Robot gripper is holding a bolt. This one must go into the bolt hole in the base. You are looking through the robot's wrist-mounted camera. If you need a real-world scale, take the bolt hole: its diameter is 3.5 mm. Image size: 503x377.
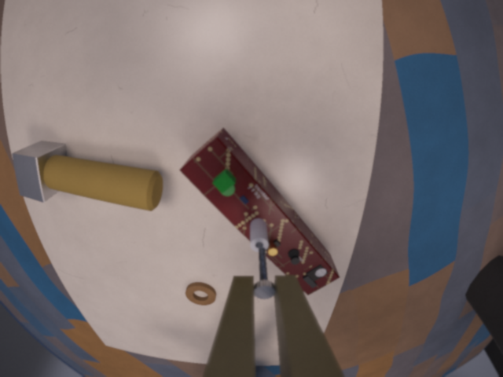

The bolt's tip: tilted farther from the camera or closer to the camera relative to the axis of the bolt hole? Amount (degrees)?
0.0 degrees

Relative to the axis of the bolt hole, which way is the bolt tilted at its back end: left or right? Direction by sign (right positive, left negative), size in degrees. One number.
0.0

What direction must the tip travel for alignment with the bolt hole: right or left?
left

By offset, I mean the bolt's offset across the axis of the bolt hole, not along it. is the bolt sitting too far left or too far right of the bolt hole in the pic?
too far right
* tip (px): (262, 249)
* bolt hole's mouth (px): (259, 245)
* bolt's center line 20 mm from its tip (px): (264, 286)
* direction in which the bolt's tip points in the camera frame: [0.00, -0.41, 0.91]
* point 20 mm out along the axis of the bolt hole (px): (260, 280)
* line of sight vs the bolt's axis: 38.9 degrees
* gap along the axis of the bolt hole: 3 mm
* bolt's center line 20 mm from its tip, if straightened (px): (264, 286)
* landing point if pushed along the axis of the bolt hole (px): (261, 245)
